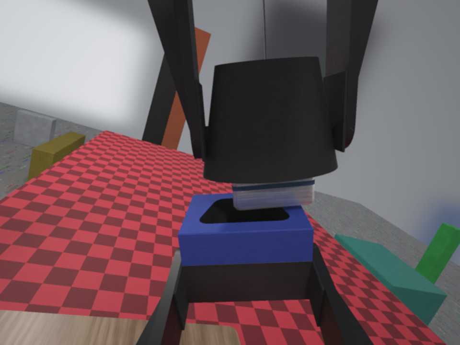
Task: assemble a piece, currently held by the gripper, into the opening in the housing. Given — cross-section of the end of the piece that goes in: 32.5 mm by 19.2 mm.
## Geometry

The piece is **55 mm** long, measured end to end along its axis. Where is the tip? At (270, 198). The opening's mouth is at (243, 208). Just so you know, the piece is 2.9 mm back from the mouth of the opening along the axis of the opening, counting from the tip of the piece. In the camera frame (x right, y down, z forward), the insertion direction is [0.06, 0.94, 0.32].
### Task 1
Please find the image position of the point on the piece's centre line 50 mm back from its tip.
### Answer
(266, 75)
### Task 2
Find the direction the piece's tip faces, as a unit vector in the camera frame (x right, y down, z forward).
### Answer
[0.08, 0.95, 0.31]
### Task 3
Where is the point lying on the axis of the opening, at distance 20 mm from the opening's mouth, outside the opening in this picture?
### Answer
(241, 164)
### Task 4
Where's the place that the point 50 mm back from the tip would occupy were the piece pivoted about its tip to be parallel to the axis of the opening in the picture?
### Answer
(268, 75)
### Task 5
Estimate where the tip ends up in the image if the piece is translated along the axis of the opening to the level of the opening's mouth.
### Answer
(270, 204)
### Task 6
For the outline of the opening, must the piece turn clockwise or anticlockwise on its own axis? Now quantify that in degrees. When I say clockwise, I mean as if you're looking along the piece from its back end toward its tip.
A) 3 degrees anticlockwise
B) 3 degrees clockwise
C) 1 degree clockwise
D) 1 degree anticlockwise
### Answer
B
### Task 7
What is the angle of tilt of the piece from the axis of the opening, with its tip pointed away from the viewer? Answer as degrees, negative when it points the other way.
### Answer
-1
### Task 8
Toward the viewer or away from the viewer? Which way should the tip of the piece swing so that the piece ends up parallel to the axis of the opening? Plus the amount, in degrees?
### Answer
Away, 1 degree
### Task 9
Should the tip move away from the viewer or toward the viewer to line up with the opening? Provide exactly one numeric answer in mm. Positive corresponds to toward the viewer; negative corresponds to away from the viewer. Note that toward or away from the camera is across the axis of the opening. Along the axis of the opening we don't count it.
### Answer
3.8
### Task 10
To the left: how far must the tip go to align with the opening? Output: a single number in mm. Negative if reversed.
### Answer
11.7
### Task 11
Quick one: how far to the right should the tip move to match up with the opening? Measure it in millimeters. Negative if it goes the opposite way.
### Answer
-11.7
